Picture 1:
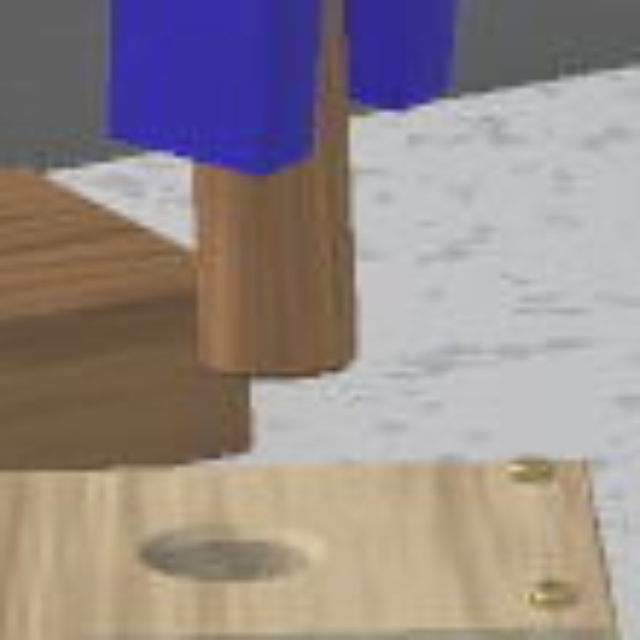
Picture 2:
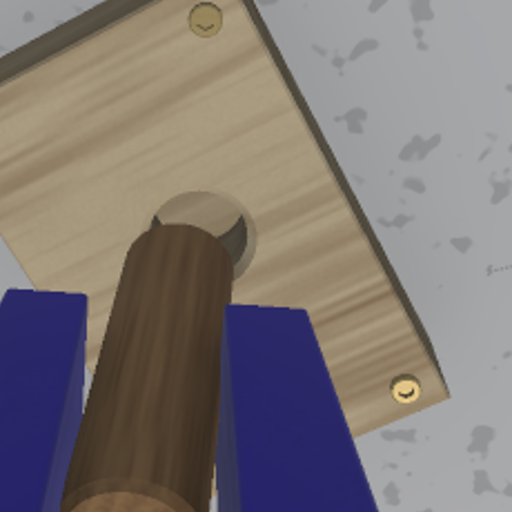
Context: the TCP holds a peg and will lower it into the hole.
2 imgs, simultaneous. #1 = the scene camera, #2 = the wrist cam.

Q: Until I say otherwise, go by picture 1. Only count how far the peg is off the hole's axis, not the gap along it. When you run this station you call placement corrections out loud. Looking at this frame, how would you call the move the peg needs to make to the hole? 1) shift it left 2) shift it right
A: 1
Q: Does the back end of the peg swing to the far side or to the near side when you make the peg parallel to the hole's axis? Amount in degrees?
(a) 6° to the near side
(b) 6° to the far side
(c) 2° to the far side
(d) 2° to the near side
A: a
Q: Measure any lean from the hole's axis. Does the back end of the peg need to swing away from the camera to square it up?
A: No
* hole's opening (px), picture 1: x=232, y=551
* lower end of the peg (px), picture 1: x=280, y=366
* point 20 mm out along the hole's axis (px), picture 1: x=226, y=346
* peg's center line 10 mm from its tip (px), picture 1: x=275, y=260
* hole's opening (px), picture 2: x=198, y=240
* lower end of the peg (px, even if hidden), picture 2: x=179, y=268
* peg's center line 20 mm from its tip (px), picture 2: x=163, y=353
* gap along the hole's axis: 17.9 mm
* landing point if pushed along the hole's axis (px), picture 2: x=181, y=213
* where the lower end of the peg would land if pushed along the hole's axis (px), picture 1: x=285, y=549
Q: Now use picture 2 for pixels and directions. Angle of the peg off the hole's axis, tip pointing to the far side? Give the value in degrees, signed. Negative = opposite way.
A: -4
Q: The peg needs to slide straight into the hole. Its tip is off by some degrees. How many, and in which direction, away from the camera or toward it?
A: 4 degrees, toward the camera.
